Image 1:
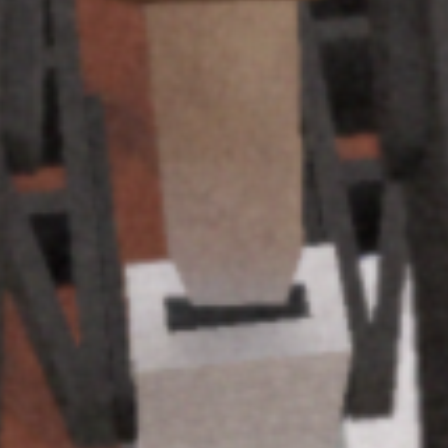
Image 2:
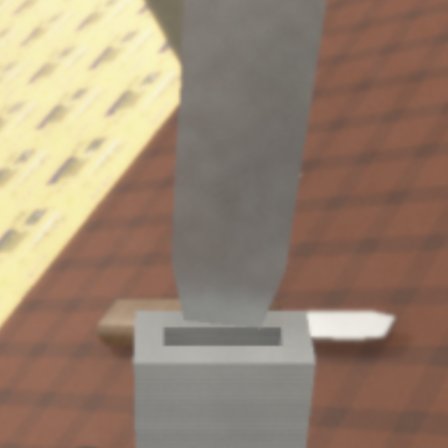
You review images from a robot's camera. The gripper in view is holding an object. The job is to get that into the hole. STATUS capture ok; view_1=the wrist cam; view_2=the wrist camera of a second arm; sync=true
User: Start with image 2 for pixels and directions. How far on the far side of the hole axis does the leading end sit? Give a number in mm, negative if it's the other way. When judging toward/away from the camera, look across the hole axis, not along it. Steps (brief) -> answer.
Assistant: Image 2: leading end at (222,321), hole at (222,336)
Image 1: leading end at (238,299), hole at (236,307)
Let g be the gap along the axis, d the offset away from image 2's camera, and s the offset to the right in image 2
s ≈ -0.1 mm
In image 2 it looks 1.4 mm out along the axis: 0.8 g + 0.6 d = 1.4
In image 1 it looks 0.5 mm out along the axis: 0.35 g - 0.93 d - 0.12 s = 0.5
Solving: g = 1.7 mm, d = 0.1 mm
Answer: +0.1

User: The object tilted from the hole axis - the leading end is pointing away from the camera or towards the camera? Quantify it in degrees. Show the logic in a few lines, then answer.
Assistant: If it were straight, the object would be seen about 54° from end-on
It's seen about 45° from end-on
Its rear end leans 54 - 45 = 9° towards the camera, so its leading end points away from the camera
Answer: away, 9°

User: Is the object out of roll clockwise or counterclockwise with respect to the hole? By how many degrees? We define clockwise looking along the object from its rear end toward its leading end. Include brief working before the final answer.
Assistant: Across its leading end, its midline runs from (184,317) to (261,325)
Matched to the hole, that would run from (184,320) to (261,322)
So it's rolled about 6° clockwise
Answer: clockwise, 6°

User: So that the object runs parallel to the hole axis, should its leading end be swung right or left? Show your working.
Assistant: Leading end at (222,321)
20 mm back along its center line: (239,148)
If it were straight, that would be at (230,127)
The difference has a component of 9.6 px right
At about 12.13 px/mm, that's 9.6 / 12.13 = 0.8 mm
Its rear end leans asin(0.8 / 20) = 2° that way, so its leading end points left
Answer: right

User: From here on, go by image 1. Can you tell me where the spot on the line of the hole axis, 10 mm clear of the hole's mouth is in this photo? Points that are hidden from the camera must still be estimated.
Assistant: (239,257)

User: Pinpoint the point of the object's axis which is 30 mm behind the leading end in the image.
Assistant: (224,70)

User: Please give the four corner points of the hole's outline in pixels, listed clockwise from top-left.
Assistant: (163,296), (305,281), (311,317), (167,332)

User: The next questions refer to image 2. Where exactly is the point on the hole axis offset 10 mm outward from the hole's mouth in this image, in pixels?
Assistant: (226,247)

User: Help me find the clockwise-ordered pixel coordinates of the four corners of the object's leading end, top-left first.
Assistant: (184,314), (261,322), (260,328), (183,320)

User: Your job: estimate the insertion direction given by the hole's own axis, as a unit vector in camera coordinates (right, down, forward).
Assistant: [0.00, 0.75, 0.66]

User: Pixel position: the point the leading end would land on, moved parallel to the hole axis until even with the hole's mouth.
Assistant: (221,335)

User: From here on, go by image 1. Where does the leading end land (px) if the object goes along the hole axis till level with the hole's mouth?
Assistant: (238,308)

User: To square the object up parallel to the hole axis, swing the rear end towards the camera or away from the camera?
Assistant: towards
